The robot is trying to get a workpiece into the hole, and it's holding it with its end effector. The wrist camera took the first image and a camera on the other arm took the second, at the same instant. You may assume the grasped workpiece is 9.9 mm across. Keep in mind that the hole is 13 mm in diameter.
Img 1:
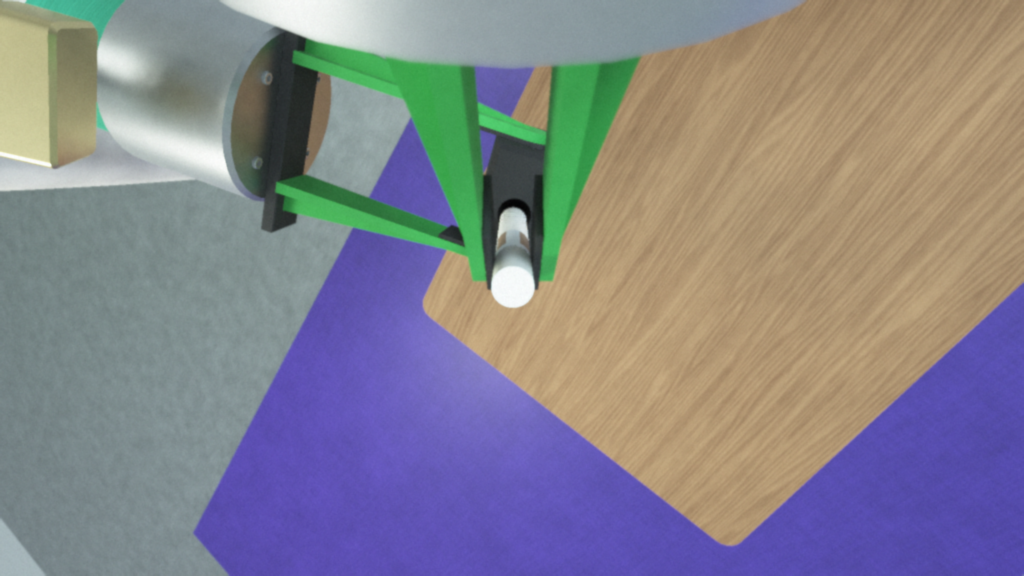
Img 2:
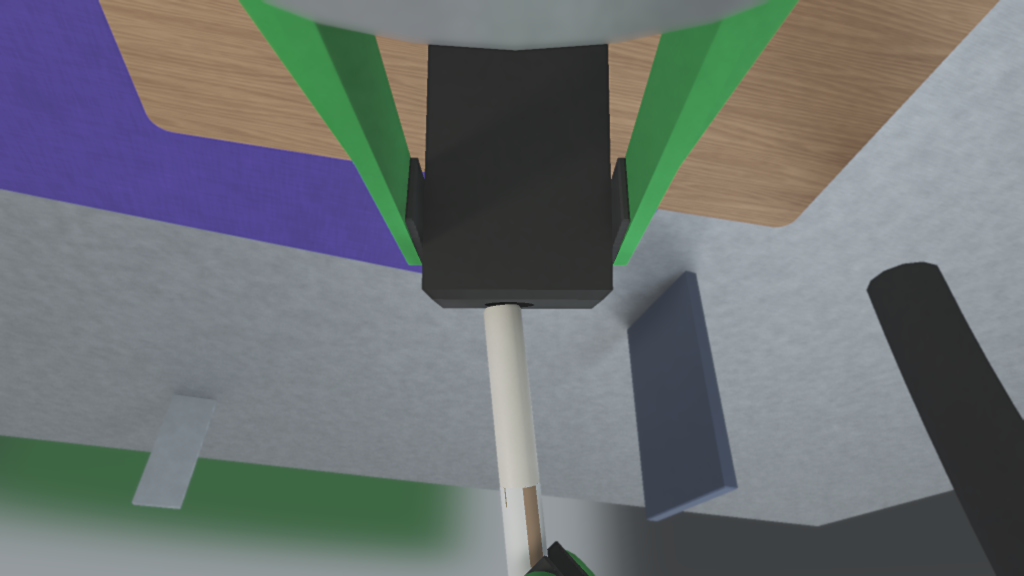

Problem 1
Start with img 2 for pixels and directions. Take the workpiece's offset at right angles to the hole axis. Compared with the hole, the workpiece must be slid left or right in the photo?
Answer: Right
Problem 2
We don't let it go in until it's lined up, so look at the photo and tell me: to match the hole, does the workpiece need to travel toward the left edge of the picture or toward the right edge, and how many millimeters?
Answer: Toward the right edge, 1.9 mm
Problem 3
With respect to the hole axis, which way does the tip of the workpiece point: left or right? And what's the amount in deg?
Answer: left, 6.1°
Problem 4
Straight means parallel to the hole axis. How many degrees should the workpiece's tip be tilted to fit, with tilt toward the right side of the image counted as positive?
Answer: 6.1°
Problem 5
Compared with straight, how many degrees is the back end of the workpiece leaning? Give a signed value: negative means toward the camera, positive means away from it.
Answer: -1.8°
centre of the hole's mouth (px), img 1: [514, 214]
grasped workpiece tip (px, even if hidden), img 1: [513, 220]
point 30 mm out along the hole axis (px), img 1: [514, 239]
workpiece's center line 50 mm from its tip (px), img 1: [512, 249]
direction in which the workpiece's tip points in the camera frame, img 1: [0.00, -0.29, 0.96]
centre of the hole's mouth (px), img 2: [509, 304]
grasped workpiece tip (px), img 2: [502, 307]
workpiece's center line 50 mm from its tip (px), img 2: [522, 508]
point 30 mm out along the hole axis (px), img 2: [508, 422]
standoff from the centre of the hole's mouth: 0.06 cm
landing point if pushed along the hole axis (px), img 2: [502, 304]
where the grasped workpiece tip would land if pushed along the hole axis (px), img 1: [513, 219]
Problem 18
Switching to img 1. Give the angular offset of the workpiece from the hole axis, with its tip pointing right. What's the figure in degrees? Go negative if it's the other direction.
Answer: -0.1
